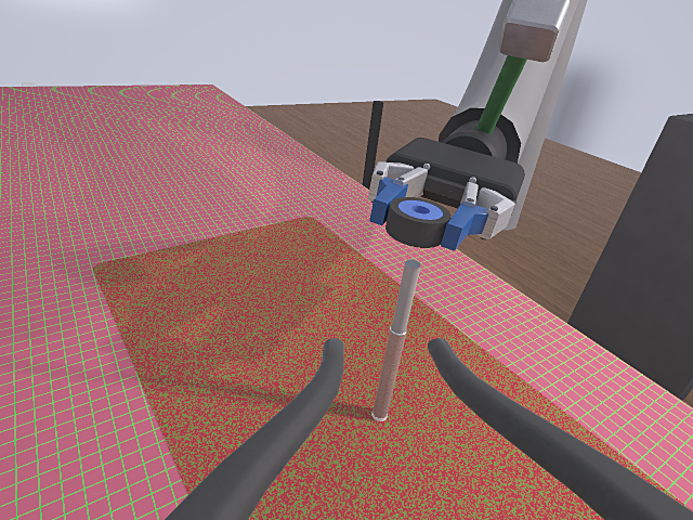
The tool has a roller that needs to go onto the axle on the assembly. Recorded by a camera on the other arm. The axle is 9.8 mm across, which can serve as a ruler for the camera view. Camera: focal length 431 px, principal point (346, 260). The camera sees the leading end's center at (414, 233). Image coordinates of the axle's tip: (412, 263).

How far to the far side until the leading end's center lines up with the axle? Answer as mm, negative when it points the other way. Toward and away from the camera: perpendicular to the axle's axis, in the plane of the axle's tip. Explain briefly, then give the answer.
Leading end at (414, 233), axle at (412, 263)
Gap along the axis ≈ 15.2 mm
Pushed straight on, it lands at (410, 254)
Its miss has a component of 8.3 px to the far side
Scale that way ≈ 0.82 px/mm
Offset = 8.3 / 0.82 = 10.1 mm
Answer: -10.1
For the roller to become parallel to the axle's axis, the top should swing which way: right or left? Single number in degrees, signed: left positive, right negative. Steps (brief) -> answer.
Leading end at (414, 233)
10 mm back along its center line: (418, 218)
If it were straight, that would be at (417, 219)
The difference has a component of 0.5 px right
At about 1.69 px/mm, that's 0.5 / 1.69 = 0.3 mm
Its top leans asin(0.3 / 10) = 2° that way, so its leading end points left
Answer: 2
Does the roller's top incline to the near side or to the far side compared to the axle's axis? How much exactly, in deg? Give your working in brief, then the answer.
If it were straight, the roller would be seen about 63° from end-on
It's seen about 65° from end-on
Its top leans 65 - 63 = 2° to the far side, so its leading end points to the near side
Answer: 2 degrees to the far side
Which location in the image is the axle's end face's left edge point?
(405, 262)
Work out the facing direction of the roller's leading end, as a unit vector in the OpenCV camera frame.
[-0.14, 0.85, 0.51]
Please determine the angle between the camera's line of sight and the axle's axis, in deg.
59
